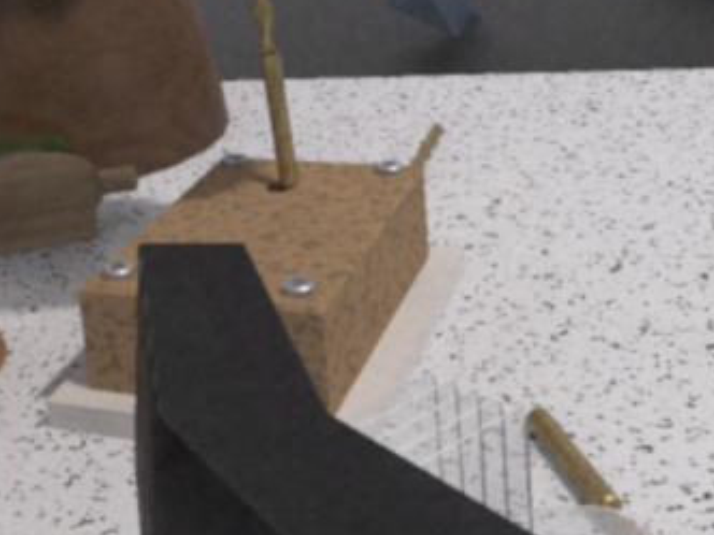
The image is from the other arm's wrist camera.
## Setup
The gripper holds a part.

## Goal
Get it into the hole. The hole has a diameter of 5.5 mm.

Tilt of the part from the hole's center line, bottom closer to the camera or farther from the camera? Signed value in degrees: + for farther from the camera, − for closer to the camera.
-7

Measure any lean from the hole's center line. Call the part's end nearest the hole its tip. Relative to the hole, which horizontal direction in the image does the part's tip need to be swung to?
Left

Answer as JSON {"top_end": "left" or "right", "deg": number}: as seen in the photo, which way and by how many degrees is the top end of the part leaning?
{"top_end": "left", "deg": 4}

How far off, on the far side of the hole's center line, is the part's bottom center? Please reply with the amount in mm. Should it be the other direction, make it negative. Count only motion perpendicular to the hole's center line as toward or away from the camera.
0
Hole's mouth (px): (278, 187)
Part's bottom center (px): (289, 185)
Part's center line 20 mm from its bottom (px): (274, 86)
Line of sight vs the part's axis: 78 deg

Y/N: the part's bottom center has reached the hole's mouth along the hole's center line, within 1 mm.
Yes
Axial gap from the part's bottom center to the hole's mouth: 0 mm
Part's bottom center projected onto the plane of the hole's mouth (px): (290, 187)
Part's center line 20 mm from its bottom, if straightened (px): (281, 88)
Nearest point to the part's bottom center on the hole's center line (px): (278, 185)
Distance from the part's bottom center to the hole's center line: 2 mm
